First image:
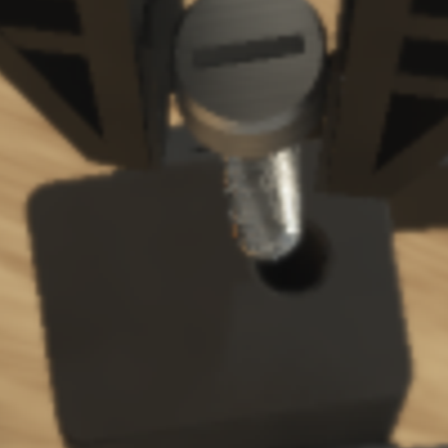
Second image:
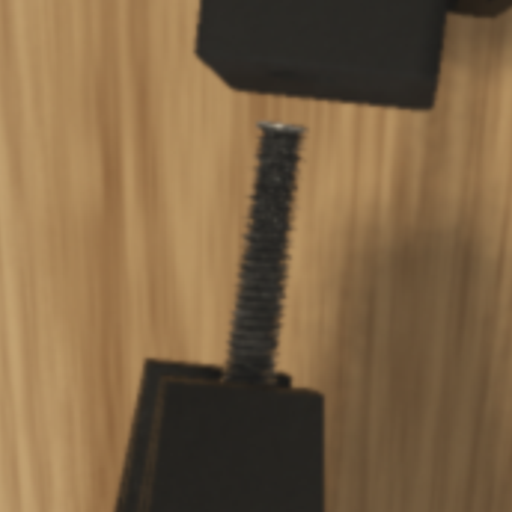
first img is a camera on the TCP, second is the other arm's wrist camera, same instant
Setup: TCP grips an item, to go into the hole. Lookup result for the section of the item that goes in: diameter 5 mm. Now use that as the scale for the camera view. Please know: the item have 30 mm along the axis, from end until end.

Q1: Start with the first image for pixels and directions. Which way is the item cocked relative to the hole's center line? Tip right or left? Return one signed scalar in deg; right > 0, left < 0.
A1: 3
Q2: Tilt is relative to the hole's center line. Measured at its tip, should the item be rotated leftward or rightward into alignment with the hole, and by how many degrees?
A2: Leftward, 3°
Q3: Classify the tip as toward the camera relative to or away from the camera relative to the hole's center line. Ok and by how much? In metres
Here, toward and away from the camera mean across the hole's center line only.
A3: 0.0008 m away
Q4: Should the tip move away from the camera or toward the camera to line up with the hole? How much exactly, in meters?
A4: 0.0008 m toward
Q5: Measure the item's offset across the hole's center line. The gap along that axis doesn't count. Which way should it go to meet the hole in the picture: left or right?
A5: Right
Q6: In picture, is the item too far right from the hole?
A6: No
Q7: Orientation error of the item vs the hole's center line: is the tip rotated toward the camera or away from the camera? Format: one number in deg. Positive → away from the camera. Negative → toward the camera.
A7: -1
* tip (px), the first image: (266, 226)
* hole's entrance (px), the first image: (290, 257)
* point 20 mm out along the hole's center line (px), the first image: (300, 162)
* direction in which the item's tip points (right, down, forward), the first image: [0.08, 0.08, 0.99]
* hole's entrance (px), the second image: (301, 76)
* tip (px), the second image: (282, 124)
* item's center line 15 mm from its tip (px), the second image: (260, 292)
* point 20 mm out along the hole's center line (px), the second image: (274, 306)
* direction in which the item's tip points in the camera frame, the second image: [0.13, -0.98, -0.11]
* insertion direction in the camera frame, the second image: [0.12, -0.99, -0.06]
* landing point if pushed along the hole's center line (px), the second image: (288, 77)
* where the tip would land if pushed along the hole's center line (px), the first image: (265, 243)
